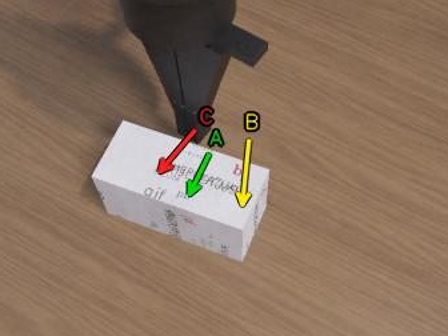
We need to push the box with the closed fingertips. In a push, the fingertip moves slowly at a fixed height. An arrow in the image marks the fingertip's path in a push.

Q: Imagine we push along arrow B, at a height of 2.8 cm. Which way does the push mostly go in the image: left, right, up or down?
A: down

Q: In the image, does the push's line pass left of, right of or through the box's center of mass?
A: Right of it

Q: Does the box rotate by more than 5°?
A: Yes
